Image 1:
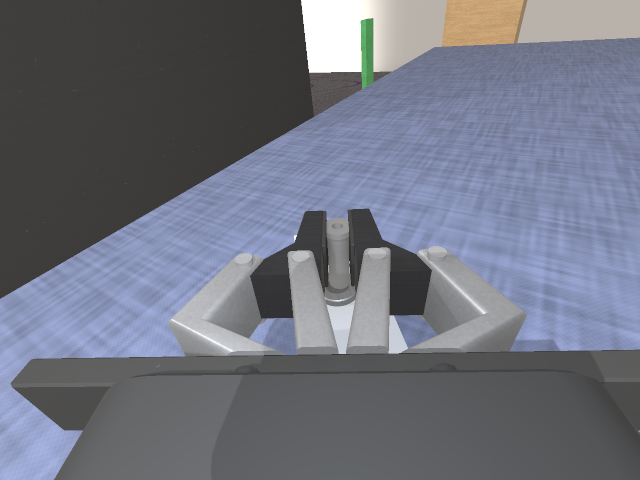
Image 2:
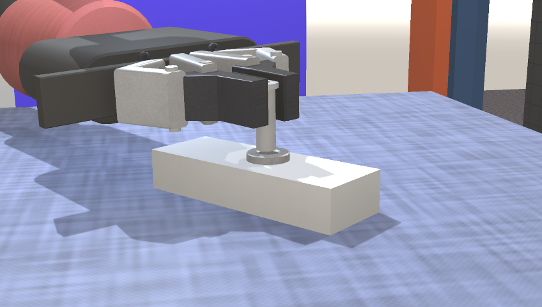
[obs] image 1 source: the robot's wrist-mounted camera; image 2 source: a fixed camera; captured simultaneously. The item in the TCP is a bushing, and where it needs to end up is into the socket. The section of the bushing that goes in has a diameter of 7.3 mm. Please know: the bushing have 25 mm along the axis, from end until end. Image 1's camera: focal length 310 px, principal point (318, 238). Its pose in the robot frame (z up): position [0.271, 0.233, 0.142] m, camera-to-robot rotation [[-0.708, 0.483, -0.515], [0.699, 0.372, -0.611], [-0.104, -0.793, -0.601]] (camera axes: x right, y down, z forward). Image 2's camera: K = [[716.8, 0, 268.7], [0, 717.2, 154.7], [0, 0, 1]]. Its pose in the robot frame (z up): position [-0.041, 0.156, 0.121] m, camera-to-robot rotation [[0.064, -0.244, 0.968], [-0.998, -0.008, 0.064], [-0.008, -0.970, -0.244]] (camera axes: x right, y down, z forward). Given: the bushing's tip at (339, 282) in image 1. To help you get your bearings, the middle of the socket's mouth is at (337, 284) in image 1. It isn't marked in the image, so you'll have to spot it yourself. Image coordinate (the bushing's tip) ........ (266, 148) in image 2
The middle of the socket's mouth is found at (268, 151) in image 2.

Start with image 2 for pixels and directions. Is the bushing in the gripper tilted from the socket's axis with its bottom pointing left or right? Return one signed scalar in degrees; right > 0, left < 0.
1

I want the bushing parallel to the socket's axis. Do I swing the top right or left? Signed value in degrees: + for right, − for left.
1

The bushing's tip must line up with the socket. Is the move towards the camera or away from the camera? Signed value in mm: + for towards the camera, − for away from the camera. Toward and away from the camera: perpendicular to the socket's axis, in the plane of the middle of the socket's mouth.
-0.6
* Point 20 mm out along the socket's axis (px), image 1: (333, 242)
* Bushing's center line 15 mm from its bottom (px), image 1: (338, 250)
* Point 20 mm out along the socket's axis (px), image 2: (267, 97)
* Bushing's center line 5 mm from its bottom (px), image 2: (266, 135)
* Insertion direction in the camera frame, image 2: [0.01, 0.97, 0.24]
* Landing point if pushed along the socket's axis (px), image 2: (266, 152)
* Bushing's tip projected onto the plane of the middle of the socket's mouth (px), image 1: (339, 284)

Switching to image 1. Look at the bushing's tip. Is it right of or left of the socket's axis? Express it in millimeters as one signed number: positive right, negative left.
0.9
